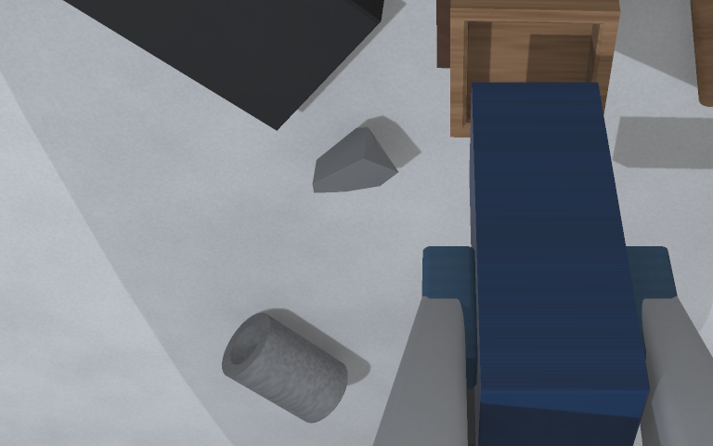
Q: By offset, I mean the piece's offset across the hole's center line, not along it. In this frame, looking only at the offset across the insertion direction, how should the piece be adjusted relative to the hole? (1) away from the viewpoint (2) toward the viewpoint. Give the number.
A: 2
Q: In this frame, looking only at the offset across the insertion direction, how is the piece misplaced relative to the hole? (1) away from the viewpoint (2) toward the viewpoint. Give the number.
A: 1
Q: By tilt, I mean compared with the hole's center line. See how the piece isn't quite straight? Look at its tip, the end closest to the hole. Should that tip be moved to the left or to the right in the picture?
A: Right
